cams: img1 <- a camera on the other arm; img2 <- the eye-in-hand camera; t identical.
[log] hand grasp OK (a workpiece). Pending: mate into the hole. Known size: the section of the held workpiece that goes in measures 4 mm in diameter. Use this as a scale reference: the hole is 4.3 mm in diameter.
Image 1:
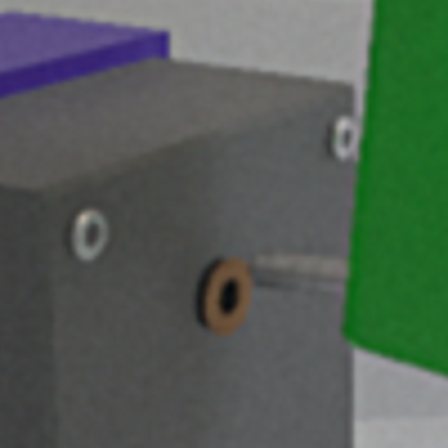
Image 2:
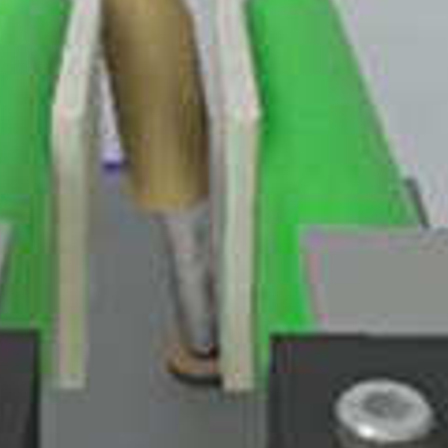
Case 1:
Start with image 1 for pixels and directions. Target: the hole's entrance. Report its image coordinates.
[229, 297]
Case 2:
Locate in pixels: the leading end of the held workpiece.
[254, 267]
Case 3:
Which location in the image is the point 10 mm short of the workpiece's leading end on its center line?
[340, 277]
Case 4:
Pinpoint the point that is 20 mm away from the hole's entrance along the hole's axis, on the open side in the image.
[387, 329]
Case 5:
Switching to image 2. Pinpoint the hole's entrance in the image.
[205, 347]
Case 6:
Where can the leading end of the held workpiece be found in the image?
[201, 345]
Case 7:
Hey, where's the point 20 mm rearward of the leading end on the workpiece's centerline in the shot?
[170, 166]
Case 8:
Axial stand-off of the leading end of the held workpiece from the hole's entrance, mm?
3.0 mm
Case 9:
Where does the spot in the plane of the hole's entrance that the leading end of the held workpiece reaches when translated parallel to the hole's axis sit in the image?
[201, 371]
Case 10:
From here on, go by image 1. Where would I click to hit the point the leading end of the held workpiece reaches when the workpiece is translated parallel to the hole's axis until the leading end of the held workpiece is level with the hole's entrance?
[231, 263]
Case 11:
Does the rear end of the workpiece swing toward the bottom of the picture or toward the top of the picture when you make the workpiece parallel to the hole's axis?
Down
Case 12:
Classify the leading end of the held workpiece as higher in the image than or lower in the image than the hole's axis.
Higher
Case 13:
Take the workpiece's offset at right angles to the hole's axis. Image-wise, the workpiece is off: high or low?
High
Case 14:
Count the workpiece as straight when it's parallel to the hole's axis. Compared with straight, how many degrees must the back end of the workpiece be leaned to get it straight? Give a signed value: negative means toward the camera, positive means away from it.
-9°
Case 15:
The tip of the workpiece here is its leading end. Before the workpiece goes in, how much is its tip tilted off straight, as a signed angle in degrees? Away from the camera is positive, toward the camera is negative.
-9°
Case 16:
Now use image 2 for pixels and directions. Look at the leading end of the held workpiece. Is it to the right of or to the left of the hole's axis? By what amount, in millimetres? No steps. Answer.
0.4 mm left
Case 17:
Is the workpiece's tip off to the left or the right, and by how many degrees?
The right, 9°
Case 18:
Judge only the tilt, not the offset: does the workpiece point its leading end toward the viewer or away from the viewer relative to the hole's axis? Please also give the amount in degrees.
1 degree away
